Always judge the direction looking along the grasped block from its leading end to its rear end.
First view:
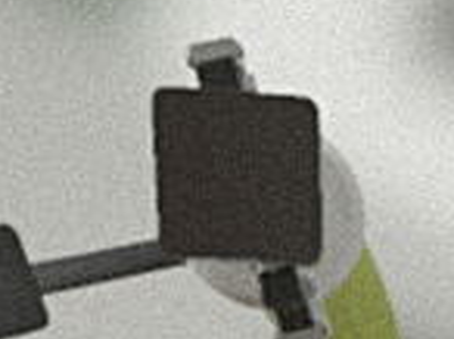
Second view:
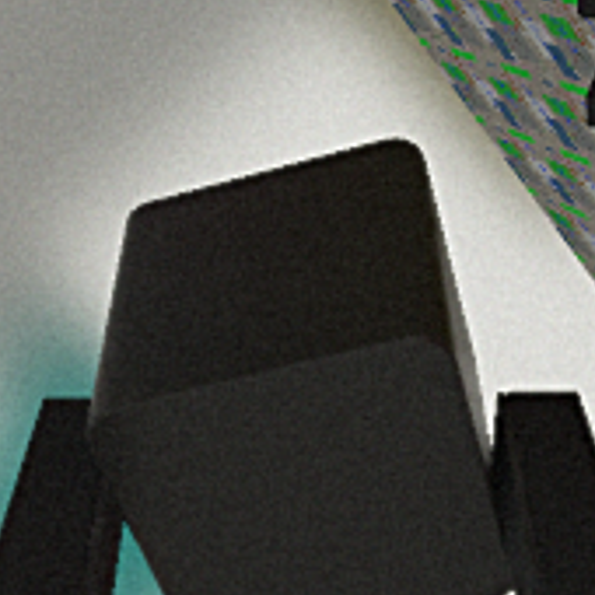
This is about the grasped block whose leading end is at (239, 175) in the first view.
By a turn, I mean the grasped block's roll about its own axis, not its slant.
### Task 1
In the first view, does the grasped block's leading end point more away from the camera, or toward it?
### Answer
toward
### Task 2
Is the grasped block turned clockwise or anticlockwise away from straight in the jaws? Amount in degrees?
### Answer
clockwise, 15°
